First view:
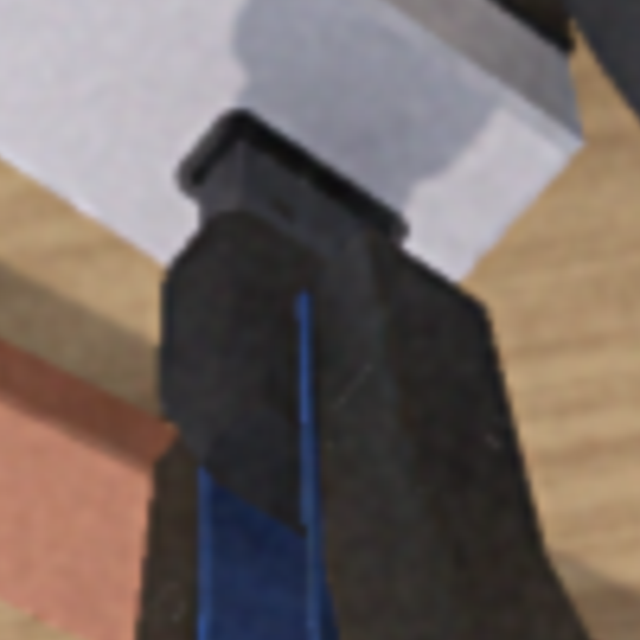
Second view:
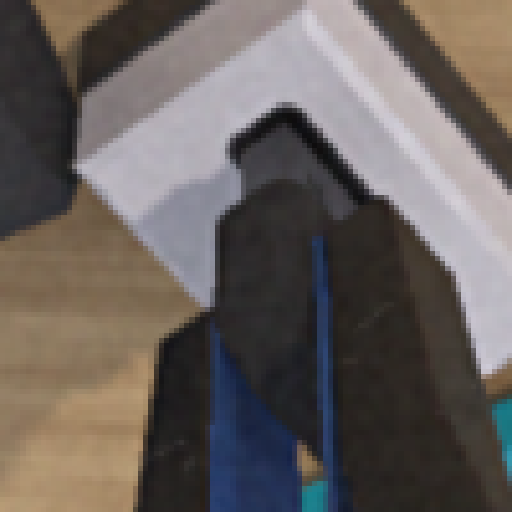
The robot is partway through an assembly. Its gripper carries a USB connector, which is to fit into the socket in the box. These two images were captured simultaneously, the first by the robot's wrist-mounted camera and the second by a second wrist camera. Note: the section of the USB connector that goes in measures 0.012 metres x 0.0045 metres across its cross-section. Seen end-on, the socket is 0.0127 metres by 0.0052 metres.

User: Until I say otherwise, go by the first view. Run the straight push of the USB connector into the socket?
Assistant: Yes. It's lined up and straight, so slide it straight in.
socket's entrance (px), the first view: [292, 204]
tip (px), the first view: [295, 214]
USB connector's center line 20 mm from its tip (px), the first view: [300, 384]
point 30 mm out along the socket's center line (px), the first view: [299, 466]
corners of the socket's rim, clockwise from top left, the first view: [235, 118], [397, 229], [346, 286], [185, 178]
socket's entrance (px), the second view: [311, 186]
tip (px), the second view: [309, 191]
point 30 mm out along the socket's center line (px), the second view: [321, 402]
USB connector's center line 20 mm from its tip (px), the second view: [316, 328]
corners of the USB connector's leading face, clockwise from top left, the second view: [239, 152], [286, 120], [378, 228], [332, 259]
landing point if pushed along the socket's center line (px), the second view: [309, 184]
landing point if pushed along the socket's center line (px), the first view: [295, 206]
